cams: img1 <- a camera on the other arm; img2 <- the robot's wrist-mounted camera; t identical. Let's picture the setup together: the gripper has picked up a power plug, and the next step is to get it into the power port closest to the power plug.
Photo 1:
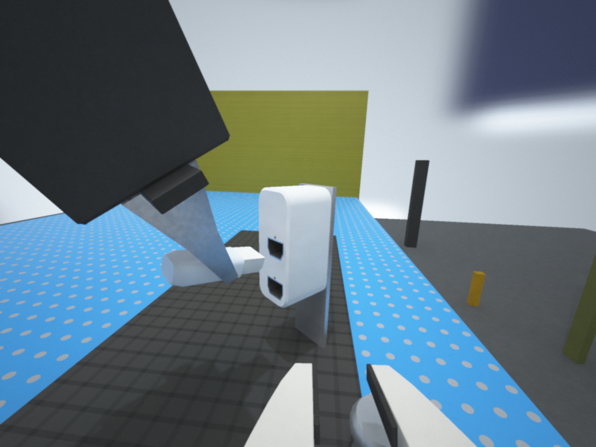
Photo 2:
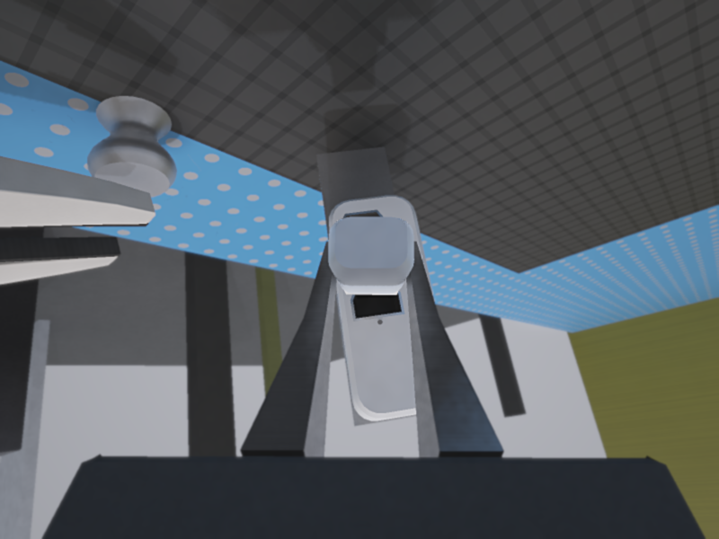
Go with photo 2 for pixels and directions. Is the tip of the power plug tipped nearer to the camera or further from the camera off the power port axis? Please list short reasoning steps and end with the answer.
If it were straight, the power plug would be seen about 19° from end-on
It's seen about 8° from end-on
Its rear end leans 19 - 8 = 11° nearer to the camera, so its tip points further from the camera
=> Further
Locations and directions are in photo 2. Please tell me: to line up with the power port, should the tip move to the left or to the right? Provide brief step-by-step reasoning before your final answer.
Tip at (371, 277), power port at (376, 300)
Gap along the axis ≈ 18.7 mm
Pushed straight in, it lands at (369, 293)
Its miss has a component of 8.0 px to the left
Scale that way ≈ 2.49 px/mm
Offset = 8.0 / 2.49 = 3.2 mm
=> Right
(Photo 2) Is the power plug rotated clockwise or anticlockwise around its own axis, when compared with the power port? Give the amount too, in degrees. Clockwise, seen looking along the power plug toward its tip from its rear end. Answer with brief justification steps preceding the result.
Across its tip, its midline runs from (346, 277) to (396, 277)
Matched to the power port, that would run from (346, 281) to (396, 274)
So it's rolled about 9° clockwise
=> Clockwise, 9°
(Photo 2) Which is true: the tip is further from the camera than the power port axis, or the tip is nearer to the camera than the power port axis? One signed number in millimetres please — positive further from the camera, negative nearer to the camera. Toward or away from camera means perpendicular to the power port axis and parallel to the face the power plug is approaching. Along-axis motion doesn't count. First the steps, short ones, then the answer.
Photo 2: tip at (371, 277), power port at (376, 300)
Photo 1: tip at (255, 259), power port at (275, 248)
Let g be the gap along the axis, d the offset away from photo 2's camera, and s the offset to the right in photo 2
s ≈ -3.2 mm
In photo 2 it looks 7.6 mm out along the axis: 0.28 g + 0.96 d + 0.03 s = 7.6
In photo 1 it looks 15.1 mm out along the axis: 0.83 g + 0.38 d + 0.41 s = 15.1
Solving: g = 18.6 mm, d = 2.6 mm
=> 2.6
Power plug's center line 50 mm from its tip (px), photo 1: (182, 267)
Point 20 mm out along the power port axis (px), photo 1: (252, 254)
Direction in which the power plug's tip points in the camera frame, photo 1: [0.68, 0.02, 0.74]
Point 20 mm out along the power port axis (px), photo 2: (379, 284)
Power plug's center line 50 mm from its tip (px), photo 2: (371, 249)
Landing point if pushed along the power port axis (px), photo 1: (276, 254)
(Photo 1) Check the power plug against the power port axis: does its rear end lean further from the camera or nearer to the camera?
Nearer
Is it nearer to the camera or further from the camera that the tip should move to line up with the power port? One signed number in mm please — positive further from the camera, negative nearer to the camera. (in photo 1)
0.7
